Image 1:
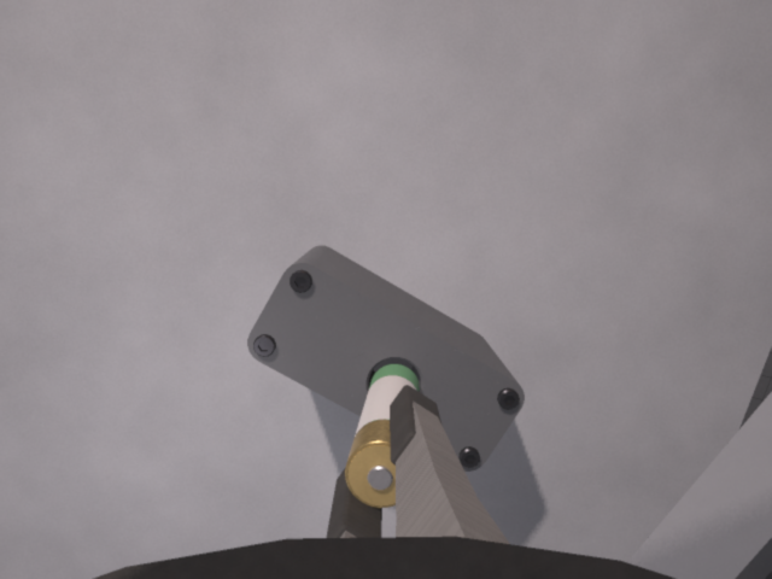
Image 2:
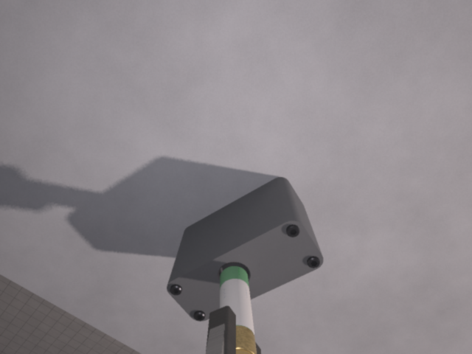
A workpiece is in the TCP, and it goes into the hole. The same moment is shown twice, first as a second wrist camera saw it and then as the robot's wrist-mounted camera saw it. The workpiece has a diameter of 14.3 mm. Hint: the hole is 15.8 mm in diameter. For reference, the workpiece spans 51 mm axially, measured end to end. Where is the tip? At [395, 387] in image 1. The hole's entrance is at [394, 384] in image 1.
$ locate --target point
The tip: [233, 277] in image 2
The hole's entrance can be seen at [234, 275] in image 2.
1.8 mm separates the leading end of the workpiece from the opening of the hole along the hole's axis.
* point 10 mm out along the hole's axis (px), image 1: [396, 397]
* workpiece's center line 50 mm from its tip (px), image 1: [380, 475]
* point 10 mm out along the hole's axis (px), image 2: [233, 289]
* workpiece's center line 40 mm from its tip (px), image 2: [237, 341]
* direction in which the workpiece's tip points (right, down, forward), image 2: [-0.04, -0.32, 0.95]
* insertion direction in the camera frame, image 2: [0.02, -0.40, 0.92]
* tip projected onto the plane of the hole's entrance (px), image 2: [234, 275]
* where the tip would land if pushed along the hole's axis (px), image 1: [394, 384]

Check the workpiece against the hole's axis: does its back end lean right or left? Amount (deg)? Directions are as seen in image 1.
left, 5 degrees

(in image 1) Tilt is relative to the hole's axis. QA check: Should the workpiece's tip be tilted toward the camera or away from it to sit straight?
The tip should be tilted 2° toward the camera.

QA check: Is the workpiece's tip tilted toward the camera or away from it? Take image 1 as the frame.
The tip is tilted 2° away from the camera.
